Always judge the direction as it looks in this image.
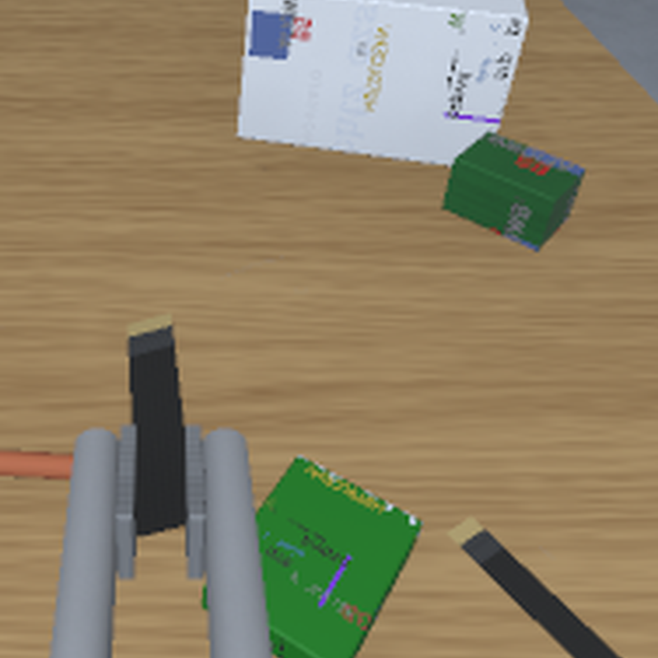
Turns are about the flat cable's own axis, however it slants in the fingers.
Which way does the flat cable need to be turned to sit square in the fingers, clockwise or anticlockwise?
clockwise
